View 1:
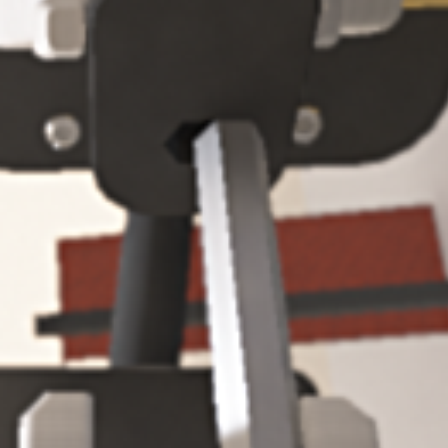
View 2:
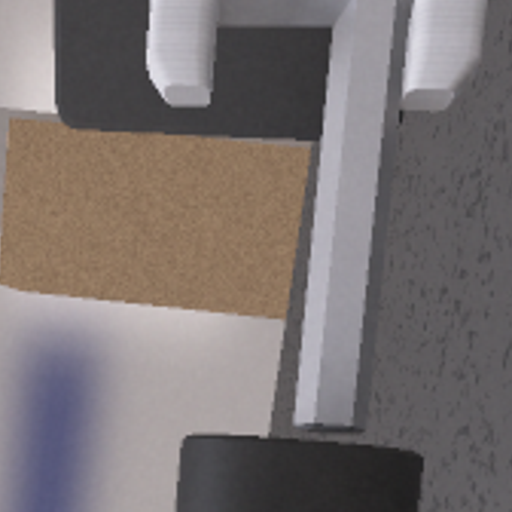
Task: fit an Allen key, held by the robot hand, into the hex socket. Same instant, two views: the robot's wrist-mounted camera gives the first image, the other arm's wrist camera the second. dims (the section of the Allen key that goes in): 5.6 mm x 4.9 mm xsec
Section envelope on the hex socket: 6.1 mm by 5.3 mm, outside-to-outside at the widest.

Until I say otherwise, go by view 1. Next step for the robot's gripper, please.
Roll the Allen key 4 degrees anticlockwise, as seen from its tail end. Move the Allen key 2.5 mm to the left and 1.6 mm further from the camera. Then guide it straight in.

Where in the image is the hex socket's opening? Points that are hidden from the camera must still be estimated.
[198, 142]

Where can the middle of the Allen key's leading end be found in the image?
[229, 139]

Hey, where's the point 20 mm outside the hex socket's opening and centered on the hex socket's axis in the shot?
[215, 339]

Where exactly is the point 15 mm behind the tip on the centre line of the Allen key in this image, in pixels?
[245, 286]

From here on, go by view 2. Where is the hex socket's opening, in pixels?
[301, 448]

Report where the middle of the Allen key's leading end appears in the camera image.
[329, 431]

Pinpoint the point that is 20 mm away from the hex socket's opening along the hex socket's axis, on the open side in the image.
[328, 181]

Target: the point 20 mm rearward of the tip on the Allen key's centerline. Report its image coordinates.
[356, 170]

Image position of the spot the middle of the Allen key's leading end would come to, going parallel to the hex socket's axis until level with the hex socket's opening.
[327, 452]

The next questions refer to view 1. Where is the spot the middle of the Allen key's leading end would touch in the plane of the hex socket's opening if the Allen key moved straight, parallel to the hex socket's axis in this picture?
[227, 124]
